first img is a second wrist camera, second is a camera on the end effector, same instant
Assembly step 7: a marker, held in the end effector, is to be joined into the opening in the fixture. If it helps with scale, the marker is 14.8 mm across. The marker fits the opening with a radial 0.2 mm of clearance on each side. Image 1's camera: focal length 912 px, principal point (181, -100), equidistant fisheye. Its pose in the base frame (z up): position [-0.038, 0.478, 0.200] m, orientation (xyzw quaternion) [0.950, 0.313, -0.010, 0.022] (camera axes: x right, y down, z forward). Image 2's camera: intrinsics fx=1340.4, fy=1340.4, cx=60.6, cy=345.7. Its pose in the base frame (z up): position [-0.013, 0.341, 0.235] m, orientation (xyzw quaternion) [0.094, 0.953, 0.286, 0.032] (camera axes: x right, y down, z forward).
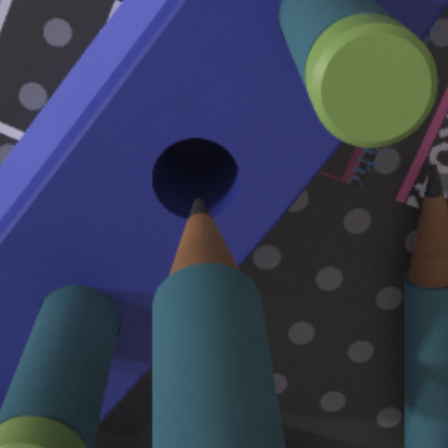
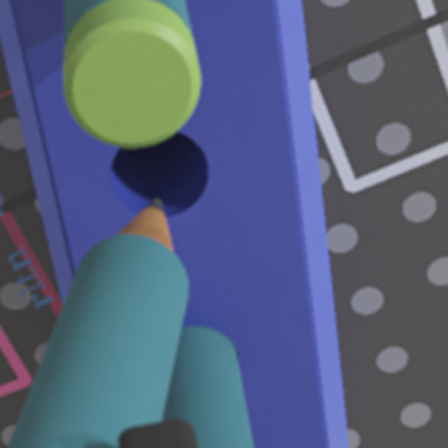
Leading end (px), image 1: (198, 202)
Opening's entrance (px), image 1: (195, 179)
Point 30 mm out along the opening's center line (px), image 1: (191, 249)
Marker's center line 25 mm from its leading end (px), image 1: (206, 293)
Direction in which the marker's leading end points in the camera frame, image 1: [-0.02, -0.21, 0.98]
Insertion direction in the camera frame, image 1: [0.03, -0.04, 1.00]
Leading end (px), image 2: (156, 203)
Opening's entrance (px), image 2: (159, 174)
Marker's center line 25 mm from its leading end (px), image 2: (134, 276)
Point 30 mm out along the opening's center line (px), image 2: (171, 273)
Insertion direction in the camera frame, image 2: [0.01, -0.55, 0.83]
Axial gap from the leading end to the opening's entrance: 9.4 mm
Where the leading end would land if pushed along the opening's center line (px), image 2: (153, 175)
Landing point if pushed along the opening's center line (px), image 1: (199, 182)

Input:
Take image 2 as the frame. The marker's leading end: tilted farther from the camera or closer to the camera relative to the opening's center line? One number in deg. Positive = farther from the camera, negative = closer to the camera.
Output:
6

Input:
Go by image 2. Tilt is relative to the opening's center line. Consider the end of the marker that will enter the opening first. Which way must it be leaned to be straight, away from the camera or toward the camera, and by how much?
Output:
Toward the camera, 6°

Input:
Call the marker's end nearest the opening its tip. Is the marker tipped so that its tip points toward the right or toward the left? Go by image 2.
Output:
Its tip points toward the right.

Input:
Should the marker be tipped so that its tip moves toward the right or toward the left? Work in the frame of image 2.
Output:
Its tip should move toward the left.
